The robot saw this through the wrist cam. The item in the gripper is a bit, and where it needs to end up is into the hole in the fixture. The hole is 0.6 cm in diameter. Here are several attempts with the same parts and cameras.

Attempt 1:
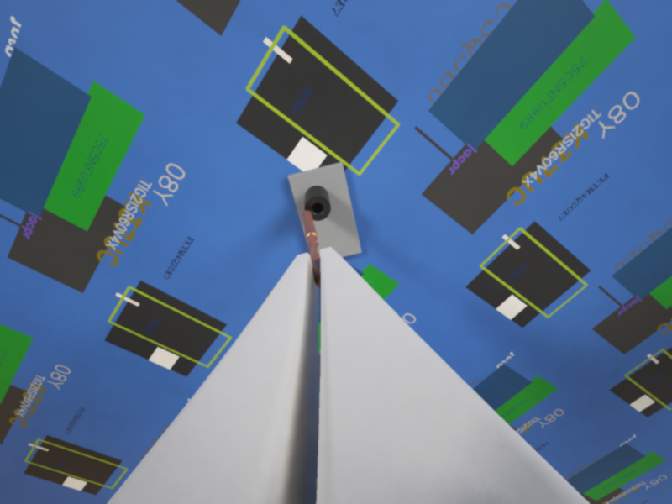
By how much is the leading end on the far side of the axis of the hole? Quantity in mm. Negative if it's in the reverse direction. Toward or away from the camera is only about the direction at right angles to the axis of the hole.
+1.4
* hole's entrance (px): (317, 208)
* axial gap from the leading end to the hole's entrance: 4.4 mm

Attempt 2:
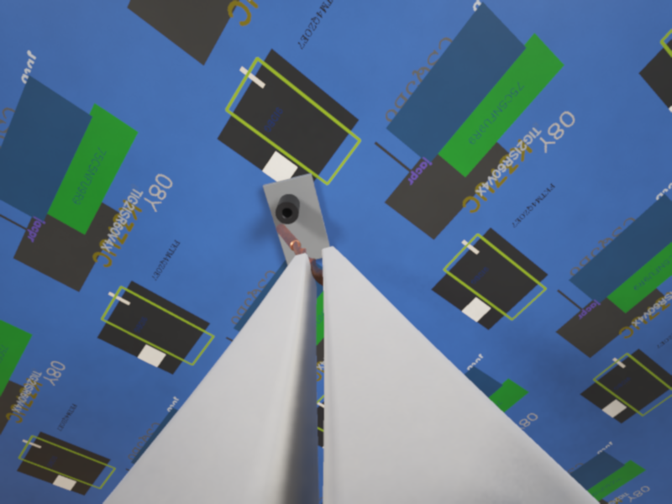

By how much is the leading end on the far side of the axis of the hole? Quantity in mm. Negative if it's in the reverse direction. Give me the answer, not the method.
-0.4
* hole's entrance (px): (287, 213)
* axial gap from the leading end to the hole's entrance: 28.7 mm

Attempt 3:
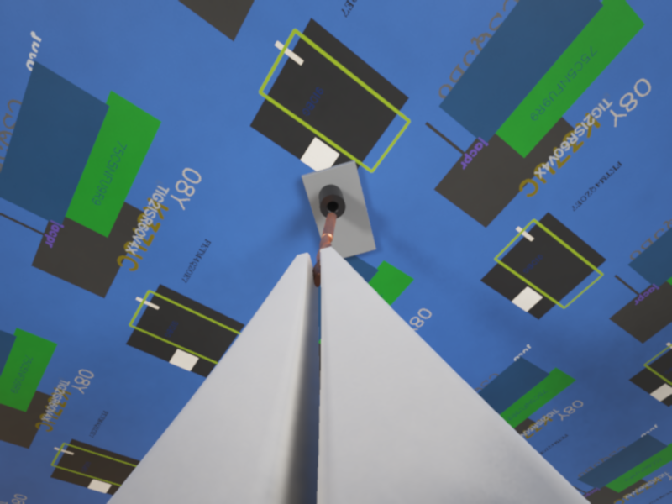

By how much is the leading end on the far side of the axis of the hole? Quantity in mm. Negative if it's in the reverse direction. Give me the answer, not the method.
+2.6
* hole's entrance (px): (332, 207)
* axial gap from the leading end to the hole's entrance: 7.3 mm

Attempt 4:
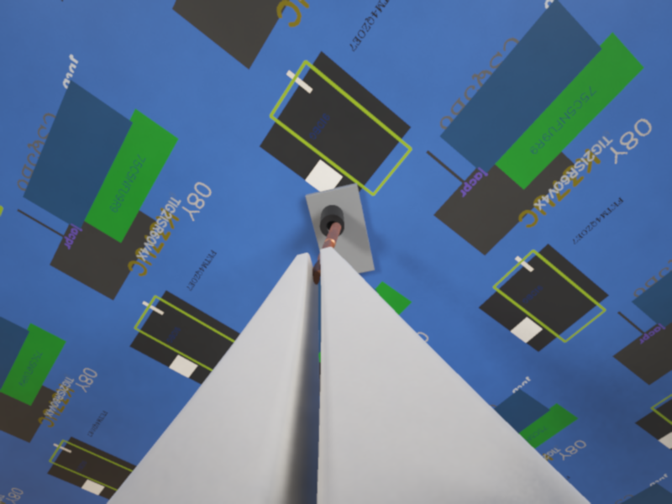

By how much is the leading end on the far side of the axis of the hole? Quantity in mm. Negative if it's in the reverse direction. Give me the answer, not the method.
-3.5
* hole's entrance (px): (332, 226)
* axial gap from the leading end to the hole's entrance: 11.0 mm

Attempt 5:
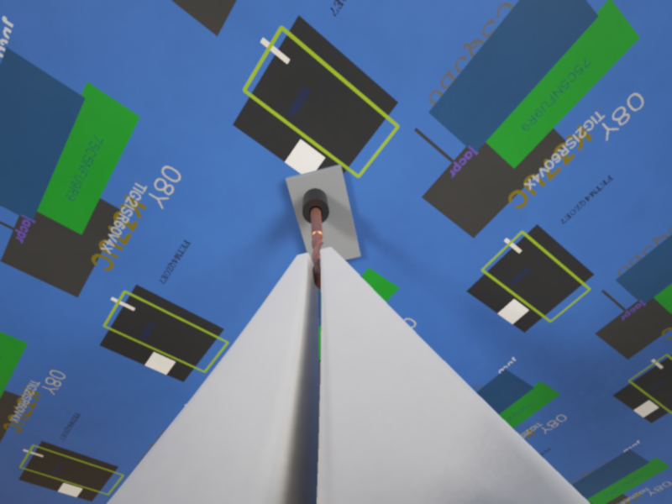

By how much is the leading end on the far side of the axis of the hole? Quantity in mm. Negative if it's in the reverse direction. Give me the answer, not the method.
0.0
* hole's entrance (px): (315, 212)
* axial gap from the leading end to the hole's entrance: 0.2 mm

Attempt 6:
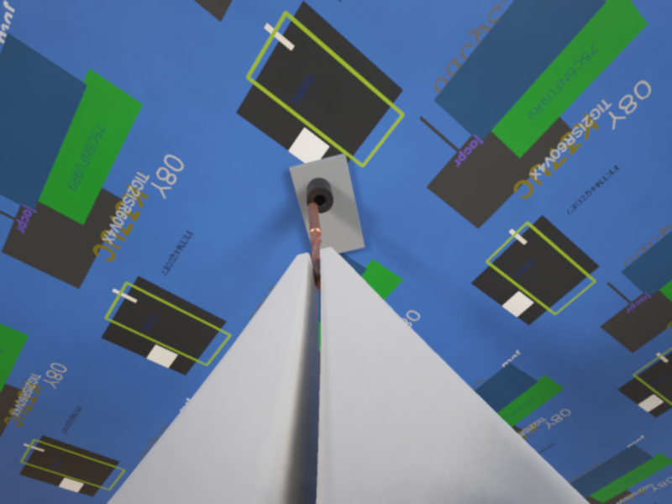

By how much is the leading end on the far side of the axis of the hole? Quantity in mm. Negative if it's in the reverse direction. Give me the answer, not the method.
+2.7
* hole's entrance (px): (320, 200)
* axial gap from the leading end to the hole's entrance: 1.0 mm

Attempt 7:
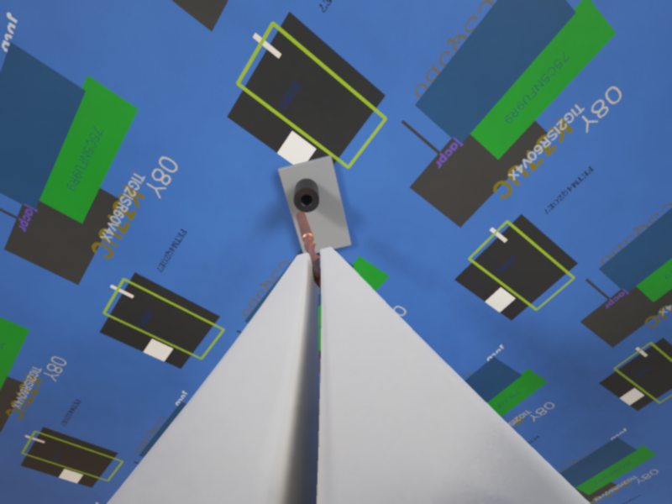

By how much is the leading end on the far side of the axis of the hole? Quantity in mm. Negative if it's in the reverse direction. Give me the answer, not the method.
+4.7
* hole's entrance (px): (306, 200)
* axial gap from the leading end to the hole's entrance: 11.1 mm
